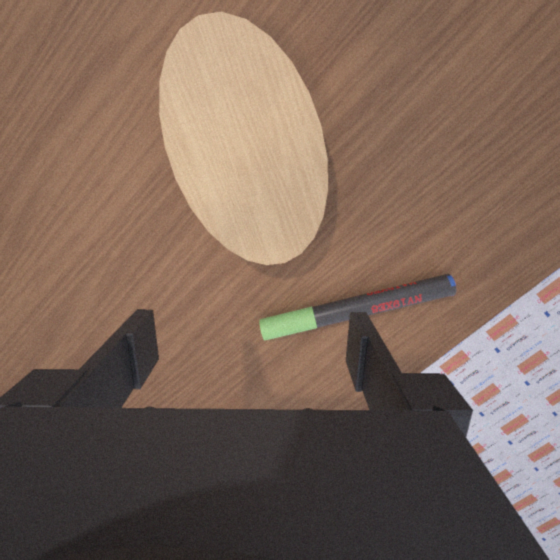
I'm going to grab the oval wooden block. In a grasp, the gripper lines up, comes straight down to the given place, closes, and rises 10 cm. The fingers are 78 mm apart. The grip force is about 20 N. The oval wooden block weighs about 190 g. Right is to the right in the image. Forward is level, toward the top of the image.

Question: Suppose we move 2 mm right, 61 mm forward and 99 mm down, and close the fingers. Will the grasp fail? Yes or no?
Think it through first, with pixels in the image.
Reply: Open fingertips: (202, 172) and (326, 174)
Their height above the table: 11 mm
Way in: a finger hits the oval wooden block at (190, 152).
Answer: Yes
